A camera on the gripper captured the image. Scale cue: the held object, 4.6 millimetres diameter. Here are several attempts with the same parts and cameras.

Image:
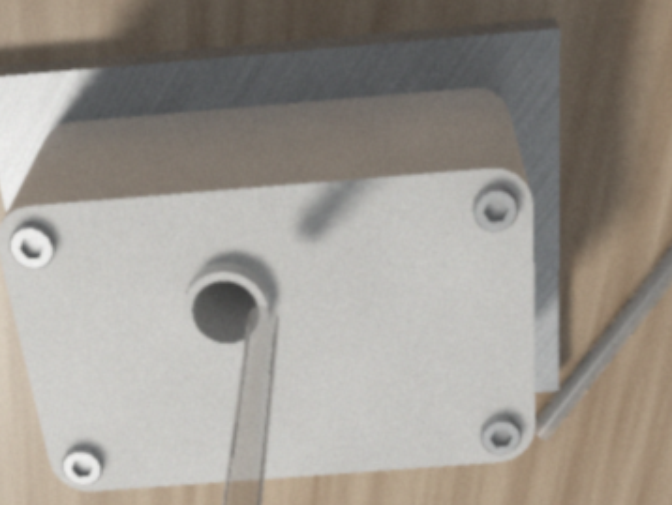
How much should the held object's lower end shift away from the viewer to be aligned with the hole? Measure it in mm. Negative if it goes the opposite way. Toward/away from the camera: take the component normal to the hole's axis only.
5.2
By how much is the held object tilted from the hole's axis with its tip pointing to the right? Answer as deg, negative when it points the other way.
0

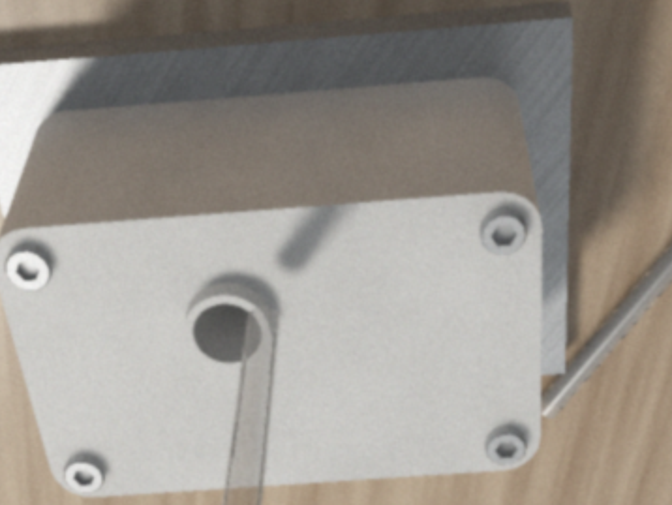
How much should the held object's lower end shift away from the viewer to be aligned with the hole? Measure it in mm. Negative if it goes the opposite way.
6.3
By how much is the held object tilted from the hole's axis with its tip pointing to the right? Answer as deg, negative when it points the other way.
1
